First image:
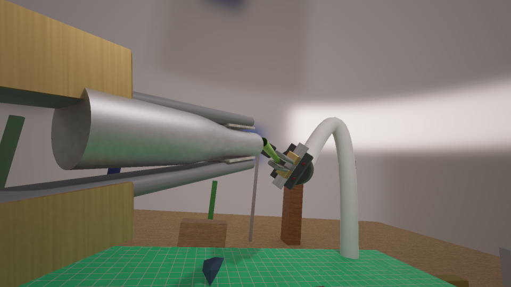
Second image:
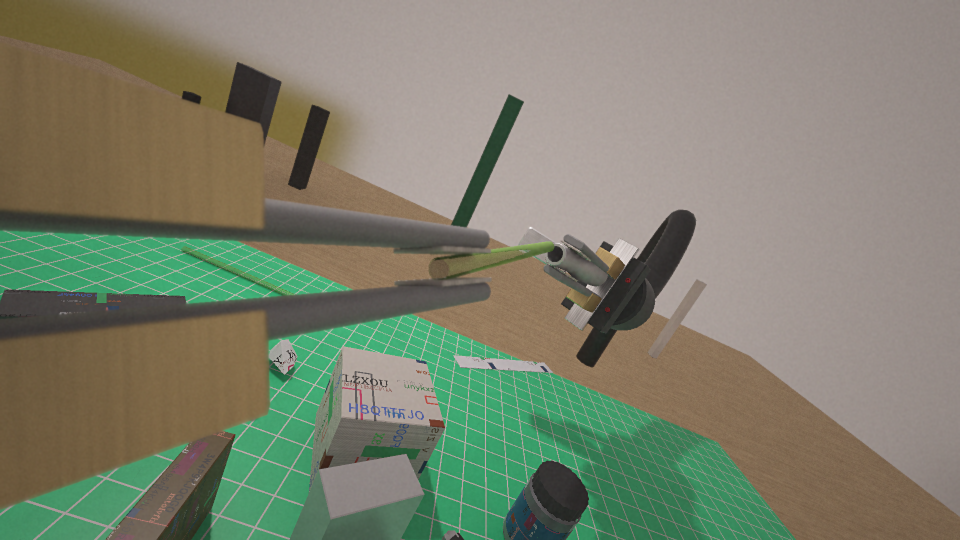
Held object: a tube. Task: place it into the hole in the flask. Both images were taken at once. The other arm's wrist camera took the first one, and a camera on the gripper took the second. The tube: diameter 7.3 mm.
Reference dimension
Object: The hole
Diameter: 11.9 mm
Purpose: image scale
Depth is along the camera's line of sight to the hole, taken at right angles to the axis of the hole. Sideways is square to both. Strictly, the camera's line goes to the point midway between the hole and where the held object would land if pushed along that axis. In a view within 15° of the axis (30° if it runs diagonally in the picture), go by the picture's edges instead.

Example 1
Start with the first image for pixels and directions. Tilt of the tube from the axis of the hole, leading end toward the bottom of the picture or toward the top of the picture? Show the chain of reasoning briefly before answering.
Leading end at [262, 142]
50 mm back along its center line: [270, 151]
If it were straight, that would be at [285, 145]
The difference has a component of 7.5 px toward the bottom of the picture
At about 1.04 px/mm, that's 7.5 / 1.04 = 7.2 mm
Its back end leans asin(7.2 / 50) = 8° that way, so its leading end points toward the top of the picture
=> Up
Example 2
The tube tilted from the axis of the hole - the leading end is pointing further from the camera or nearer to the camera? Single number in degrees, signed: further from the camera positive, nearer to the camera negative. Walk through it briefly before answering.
Leading end at [262, 142]
50 mm back along its center line: [270, 151]
If it were straight, that would be at [285, 145]
The difference has a component of 14.0 px further from the camera
At about 0.97 px/mm, that's 14.0 / 0.97 = 14.4 mm
Its back end leans asin(14.4 / 50) = 17° that way, so its leading end points nearer to the camera
=> -17
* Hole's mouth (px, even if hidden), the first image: [253, 145]
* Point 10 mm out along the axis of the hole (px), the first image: [259, 145]
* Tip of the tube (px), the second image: [549, 246]
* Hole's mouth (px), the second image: [555, 254]
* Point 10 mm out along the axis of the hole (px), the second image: [549, 251]
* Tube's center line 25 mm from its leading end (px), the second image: [541, 248]
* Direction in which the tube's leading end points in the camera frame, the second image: [0.37, -0.10, 0.92]
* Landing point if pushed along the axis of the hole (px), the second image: [555, 249]
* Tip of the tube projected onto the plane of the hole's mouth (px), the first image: [255, 141]
